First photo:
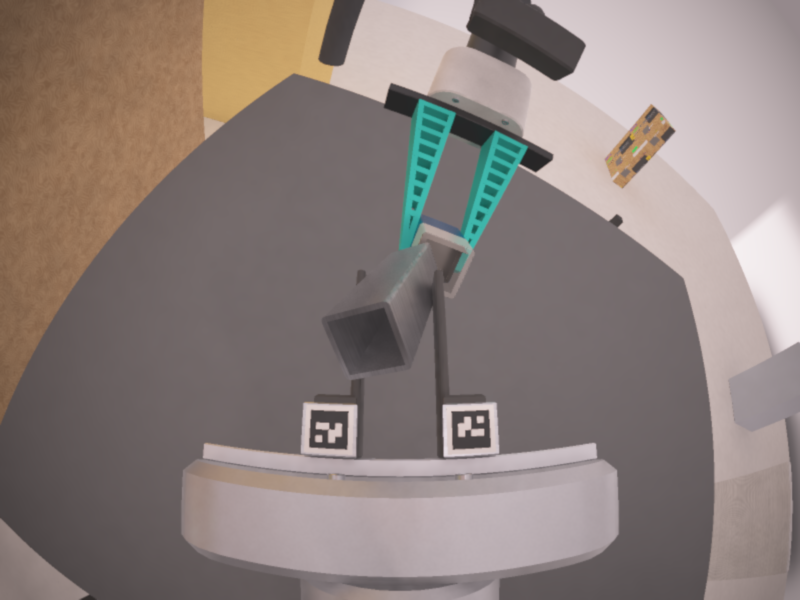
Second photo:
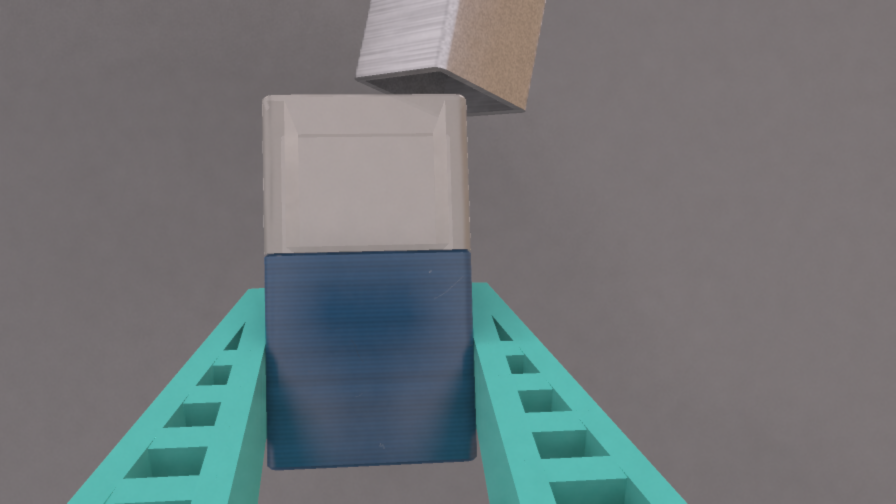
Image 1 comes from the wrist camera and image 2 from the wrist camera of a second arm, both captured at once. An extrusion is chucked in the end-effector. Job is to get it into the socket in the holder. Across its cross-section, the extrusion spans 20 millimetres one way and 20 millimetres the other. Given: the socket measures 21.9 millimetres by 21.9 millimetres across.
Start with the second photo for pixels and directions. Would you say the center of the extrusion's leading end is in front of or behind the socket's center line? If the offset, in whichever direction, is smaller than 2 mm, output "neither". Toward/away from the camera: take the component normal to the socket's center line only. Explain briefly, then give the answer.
The second photo: tip at [439, 95], socket at [365, 117]
The first photo: tip at [415, 267], socket at [439, 266]
Let g be the gap along the axis, d the offset away from the second photo's camera, and s the offset to the right in the second photo
s ≈ 11.4 mm
In the second photo it looks 3.4 mm out along the axis: 0.97 g - 0.23 d + 0.01 s = 3.4
In the first photo it looks -3.1 mm out along the axis: 0.34 g + 0.69 d - 0.63 s = -3.1
Solving: g = 4.3 mm, d = 3.8 mm
=> Behind
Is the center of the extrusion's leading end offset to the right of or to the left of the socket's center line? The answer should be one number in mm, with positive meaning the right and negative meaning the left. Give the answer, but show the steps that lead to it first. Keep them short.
Tip at [439, 95], socket at [365, 117]
Gap along the axis ≈ 4.3 mm
Pushed straight in, it lands at [440, 122]
Its miss has a component of 74.8 px to the right
Scale that way ≈ 6.58 px/mm
Offset = 74.8 / 6.58 = 11.4 mm
=> 11.4
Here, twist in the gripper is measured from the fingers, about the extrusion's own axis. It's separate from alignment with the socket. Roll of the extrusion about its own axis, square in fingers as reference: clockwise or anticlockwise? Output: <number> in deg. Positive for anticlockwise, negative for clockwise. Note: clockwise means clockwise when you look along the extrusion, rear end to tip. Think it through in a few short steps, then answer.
Across its tip, its midline runs from [392, 72] to [482, 115]
Square in the fingers, that would run from [380, 75] to [494, 113]
So it's rolled about 19° anticlockwise
=> 19
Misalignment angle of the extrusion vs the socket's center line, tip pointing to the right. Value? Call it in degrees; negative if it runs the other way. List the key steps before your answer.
Tip at [439, 95]
10 mm back along its center line: [451, 33]
If it were straight, that would be at [437, 32]
The difference has a component of 14.0 px to the right
At about 6.4 px/mm, that's 14.0 / 6.4 = 2.2 mm
Its rear end leans asin(2.2 / 10) = 13° that way, so its tip points to the left
=> -13
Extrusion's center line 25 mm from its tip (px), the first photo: [405, 283]
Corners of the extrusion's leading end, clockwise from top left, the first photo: [388, 253], [428, 241], [441, 281], [402, 292]
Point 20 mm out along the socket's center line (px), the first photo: [444, 282]
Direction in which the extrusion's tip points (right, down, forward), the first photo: [0.21, -0.34, 0.92]
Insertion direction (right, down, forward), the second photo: [0.03, 1.00, -0.07]
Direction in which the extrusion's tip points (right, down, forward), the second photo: [-0.19, 0.98, -0.10]
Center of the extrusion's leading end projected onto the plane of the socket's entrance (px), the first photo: [414, 264]
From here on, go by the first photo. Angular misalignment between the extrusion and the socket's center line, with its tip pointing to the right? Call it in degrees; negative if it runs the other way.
11
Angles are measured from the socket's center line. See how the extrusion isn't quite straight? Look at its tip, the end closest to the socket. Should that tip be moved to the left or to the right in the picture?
Left
